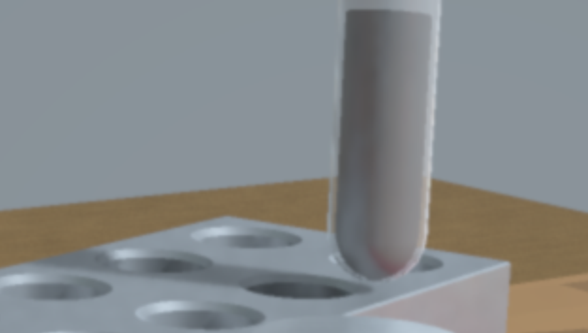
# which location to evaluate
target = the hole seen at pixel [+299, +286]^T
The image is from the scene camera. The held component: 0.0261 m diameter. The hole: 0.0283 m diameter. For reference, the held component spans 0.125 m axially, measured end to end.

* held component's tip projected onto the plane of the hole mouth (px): (373, 291)
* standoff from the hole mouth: 2.9 mm
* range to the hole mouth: 63.7 cm
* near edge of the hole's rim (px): (297, 297)
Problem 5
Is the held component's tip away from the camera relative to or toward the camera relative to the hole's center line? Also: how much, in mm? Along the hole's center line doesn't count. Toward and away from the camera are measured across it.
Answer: Unclear from this view: somewhere between 7.0 mm toward and 3.0 mm away. A closer look or another angle would help.
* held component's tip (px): (374, 280)
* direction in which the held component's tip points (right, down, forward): [-0.06, 0.96, 0.28]
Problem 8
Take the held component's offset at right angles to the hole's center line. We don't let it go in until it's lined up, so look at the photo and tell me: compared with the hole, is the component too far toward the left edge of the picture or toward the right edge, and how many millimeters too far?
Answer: Toward the right edge, 19.8 mm
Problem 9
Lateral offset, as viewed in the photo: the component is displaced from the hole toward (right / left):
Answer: Right
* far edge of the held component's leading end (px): (374, 278)
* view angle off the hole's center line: 78 degrees
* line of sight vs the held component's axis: 78 degrees
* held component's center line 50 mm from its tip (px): (384, 90)
